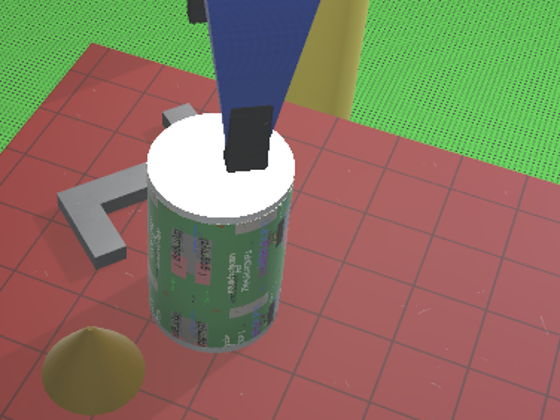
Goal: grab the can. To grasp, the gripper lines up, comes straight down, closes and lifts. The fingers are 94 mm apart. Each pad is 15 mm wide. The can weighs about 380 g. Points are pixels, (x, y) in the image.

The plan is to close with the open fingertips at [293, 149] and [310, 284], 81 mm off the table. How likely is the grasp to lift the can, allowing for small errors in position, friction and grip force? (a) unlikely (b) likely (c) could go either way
a
